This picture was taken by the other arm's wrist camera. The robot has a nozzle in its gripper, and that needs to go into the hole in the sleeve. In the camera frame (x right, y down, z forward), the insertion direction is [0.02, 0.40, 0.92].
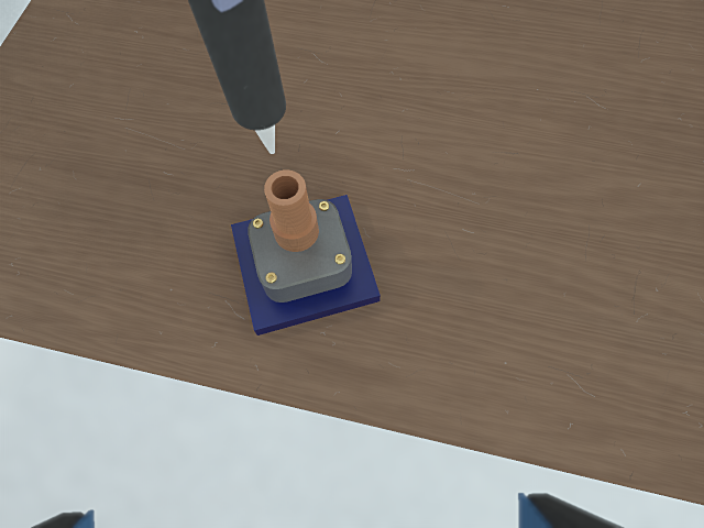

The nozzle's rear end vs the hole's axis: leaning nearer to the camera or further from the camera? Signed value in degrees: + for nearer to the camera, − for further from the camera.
+5

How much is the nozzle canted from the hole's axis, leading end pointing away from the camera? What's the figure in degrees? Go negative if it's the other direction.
+5

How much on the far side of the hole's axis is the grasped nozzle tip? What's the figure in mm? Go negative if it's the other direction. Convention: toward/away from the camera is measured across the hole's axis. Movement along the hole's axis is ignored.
-4.3

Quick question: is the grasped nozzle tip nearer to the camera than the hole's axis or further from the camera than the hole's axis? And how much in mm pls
4.3 mm nearer

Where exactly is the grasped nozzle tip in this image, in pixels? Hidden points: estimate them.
(272, 151)

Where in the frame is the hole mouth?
(284, 187)

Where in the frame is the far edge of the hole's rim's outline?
(281, 176)

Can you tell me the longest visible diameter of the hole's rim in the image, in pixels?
28

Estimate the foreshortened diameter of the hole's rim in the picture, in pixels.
23

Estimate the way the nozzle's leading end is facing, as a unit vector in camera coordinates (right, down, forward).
[0.01, 0.33, 0.95]

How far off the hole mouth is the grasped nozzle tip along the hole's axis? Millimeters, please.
28.6 mm

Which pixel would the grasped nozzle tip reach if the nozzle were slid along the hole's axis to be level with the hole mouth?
(284, 197)

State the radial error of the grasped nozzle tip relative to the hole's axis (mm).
4.5
